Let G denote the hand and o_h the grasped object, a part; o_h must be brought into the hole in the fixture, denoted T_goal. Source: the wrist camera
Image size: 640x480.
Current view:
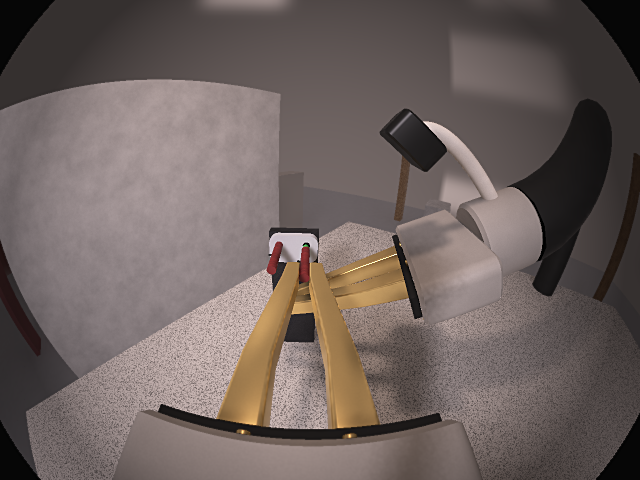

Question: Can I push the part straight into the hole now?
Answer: Yes. It's lined up and straight, so guide it straight in.
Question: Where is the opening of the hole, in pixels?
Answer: [306, 245]
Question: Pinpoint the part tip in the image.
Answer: [305, 247]
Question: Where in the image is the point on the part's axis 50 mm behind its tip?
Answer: [304, 276]
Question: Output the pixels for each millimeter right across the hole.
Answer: 1.0
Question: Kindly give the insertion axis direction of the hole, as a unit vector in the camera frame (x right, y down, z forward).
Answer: [-0.02, -0.43, 0.90]
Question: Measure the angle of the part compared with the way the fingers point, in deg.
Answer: 0°
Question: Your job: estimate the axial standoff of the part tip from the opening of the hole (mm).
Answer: 3.5 mm
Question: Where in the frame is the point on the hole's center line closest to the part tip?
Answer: [306, 247]
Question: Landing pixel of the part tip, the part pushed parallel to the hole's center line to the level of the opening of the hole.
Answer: [305, 245]
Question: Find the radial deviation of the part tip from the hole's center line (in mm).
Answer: 0.4 mm
